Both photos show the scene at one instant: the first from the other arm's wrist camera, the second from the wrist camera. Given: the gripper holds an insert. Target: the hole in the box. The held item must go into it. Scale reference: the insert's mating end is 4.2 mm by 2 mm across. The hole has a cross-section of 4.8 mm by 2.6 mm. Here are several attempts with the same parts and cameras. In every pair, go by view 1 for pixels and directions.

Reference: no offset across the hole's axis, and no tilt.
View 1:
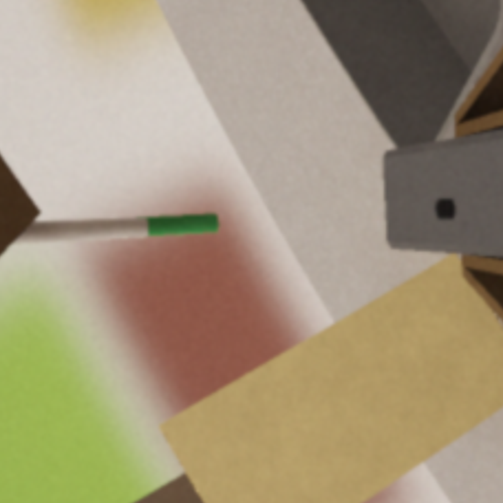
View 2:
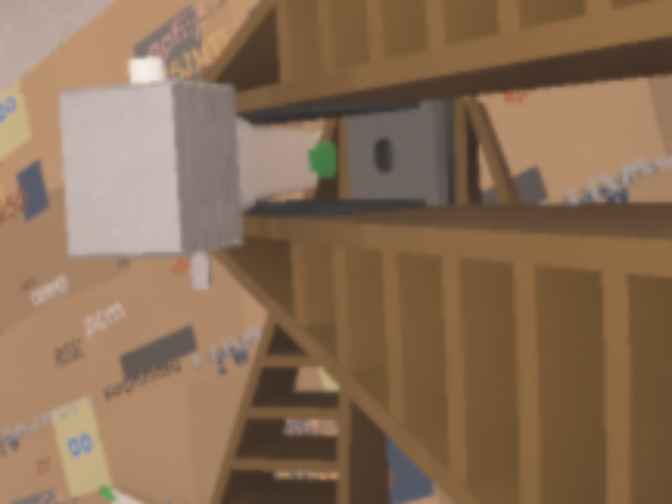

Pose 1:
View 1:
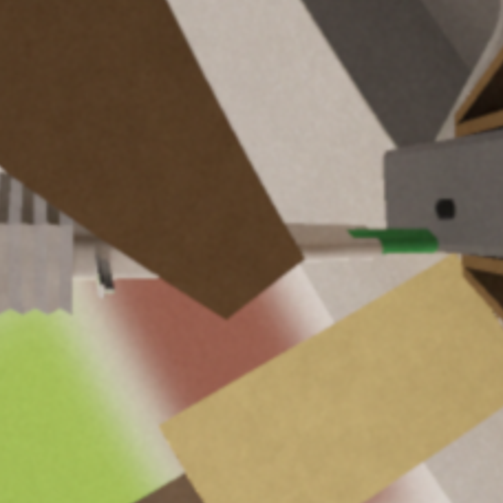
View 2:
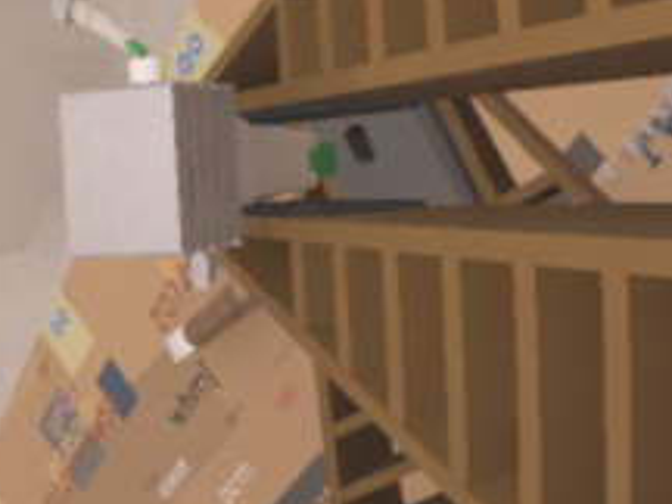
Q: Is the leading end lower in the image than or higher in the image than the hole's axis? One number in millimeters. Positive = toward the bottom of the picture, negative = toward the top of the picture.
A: +3.6
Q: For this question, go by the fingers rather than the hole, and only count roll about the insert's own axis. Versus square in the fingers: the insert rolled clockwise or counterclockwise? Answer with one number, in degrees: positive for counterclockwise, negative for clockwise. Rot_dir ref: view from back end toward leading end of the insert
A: 0

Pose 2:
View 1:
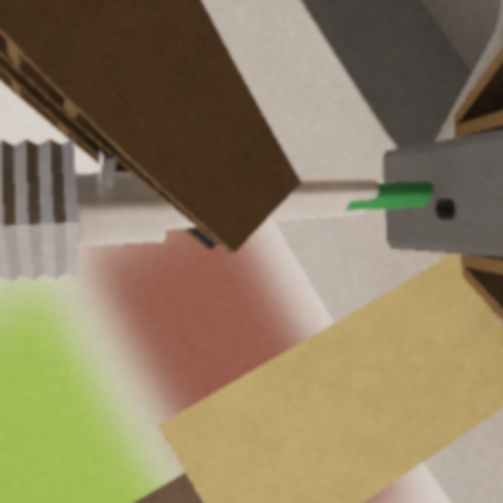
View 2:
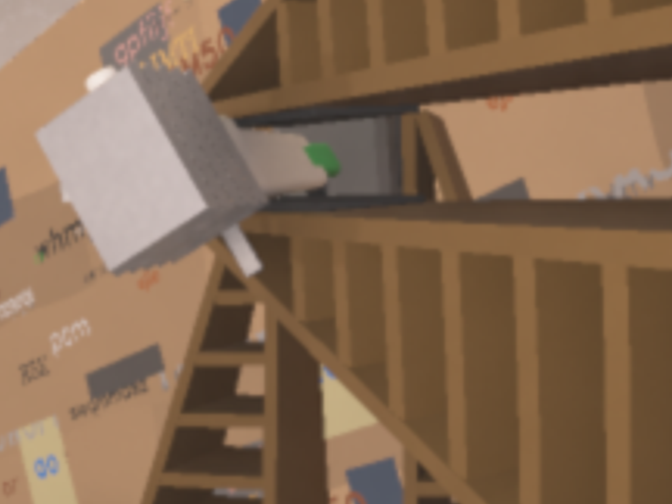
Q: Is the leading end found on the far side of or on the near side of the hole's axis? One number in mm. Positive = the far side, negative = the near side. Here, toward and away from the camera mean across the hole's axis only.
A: +2.3
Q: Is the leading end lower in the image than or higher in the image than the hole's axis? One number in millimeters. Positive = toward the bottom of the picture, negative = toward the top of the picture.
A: -1.9
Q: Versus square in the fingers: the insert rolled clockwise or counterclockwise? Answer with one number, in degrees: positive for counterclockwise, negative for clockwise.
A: +28
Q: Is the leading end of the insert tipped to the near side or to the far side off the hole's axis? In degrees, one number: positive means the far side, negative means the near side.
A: 0

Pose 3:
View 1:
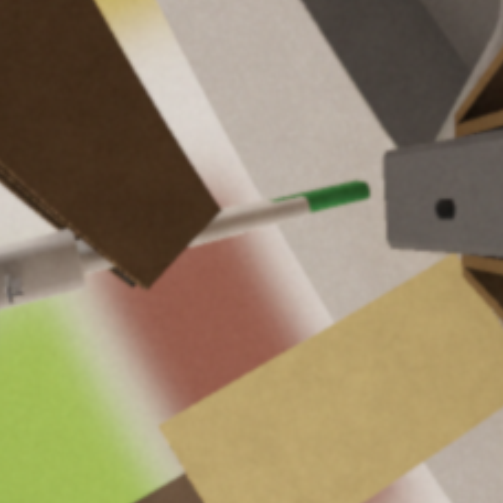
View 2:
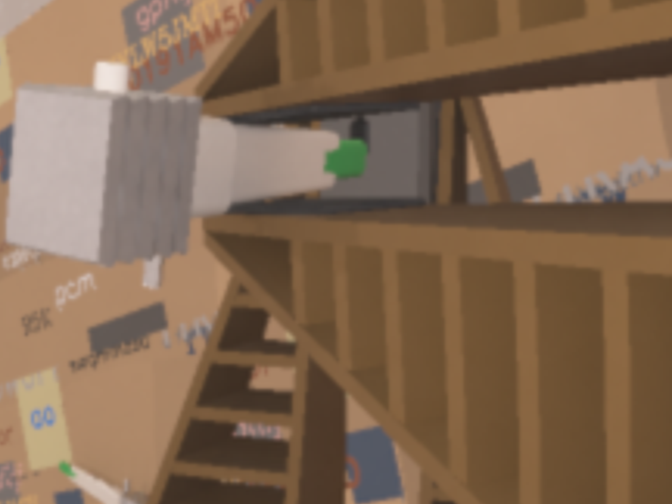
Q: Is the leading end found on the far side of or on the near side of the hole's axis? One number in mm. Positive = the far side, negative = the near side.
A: -2.4
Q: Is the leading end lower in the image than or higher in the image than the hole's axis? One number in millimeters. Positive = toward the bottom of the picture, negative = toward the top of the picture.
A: -2.8
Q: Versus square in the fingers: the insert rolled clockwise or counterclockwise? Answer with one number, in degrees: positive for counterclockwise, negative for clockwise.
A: -10
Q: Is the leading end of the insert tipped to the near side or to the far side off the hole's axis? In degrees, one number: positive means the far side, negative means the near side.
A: 0
